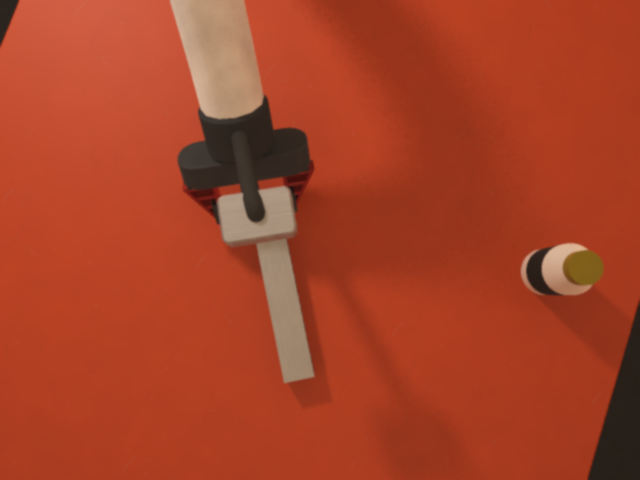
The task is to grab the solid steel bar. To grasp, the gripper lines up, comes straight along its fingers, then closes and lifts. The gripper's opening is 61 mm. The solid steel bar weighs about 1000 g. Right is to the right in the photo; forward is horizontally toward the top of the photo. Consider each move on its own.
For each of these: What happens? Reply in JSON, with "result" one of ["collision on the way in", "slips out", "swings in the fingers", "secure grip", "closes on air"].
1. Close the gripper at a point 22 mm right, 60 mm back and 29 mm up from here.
{"result": "closes on air"}
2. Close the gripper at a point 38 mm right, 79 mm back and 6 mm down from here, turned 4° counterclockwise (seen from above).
{"result": "secure grip"}
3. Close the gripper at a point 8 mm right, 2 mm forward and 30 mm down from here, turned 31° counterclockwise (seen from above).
{"result": "collision on the way in"}
